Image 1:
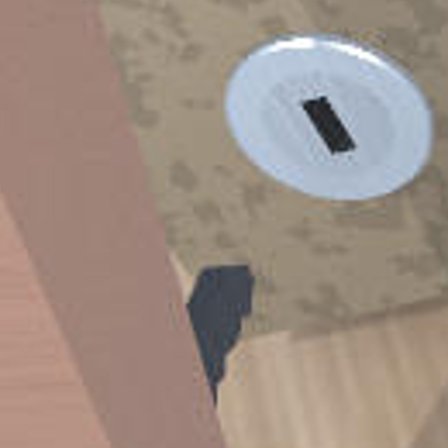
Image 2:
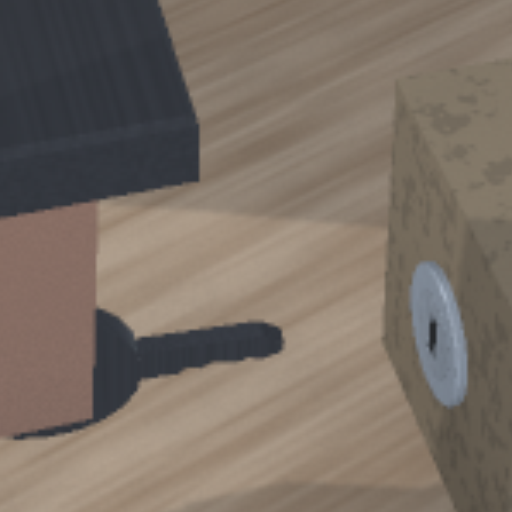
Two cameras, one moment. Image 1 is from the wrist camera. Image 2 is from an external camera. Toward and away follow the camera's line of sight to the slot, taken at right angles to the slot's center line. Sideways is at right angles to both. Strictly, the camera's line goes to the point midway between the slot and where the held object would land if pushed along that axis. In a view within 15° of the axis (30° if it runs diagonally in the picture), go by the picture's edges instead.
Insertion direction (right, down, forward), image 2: [0.96, -0.23, 0.17]
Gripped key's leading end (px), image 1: (237, 273)
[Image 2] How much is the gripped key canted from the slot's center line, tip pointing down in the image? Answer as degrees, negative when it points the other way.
+3
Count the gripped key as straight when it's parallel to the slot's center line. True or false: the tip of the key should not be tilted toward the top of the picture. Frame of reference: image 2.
False
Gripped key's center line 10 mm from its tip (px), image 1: (205, 348)
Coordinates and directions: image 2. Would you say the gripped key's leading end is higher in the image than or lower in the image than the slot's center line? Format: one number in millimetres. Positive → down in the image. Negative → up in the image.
-3.6
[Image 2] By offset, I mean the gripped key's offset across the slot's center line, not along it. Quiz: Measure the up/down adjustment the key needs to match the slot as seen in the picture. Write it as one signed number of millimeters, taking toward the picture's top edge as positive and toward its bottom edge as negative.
-3.6 mm
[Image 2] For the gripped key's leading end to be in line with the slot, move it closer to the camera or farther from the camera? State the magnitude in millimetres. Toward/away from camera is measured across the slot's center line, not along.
Closer, 3.5 mm
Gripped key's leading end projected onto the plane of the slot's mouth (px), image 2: (421, 310)
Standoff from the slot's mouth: 19.6 mm
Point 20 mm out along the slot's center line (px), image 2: (288, 365)
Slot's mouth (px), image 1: (328, 125)
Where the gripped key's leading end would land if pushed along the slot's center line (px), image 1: (281, 137)
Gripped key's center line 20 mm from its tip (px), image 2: (133, 360)
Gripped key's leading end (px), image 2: (281, 339)
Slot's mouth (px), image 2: (432, 335)
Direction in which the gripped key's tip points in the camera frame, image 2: [0.97, -0.17, 0.19]
